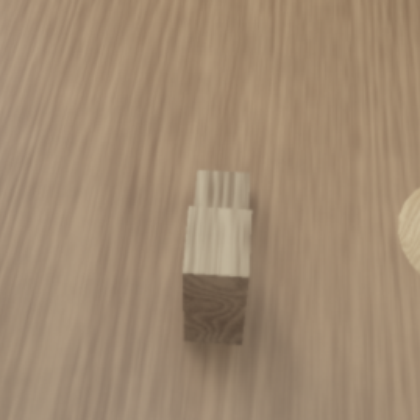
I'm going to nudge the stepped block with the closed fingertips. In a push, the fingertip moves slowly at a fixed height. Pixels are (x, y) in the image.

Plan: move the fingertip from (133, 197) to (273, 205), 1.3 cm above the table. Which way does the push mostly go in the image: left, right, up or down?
right

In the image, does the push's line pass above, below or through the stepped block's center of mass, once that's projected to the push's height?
Above it

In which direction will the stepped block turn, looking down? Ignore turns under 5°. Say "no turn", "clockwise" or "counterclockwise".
clockwise
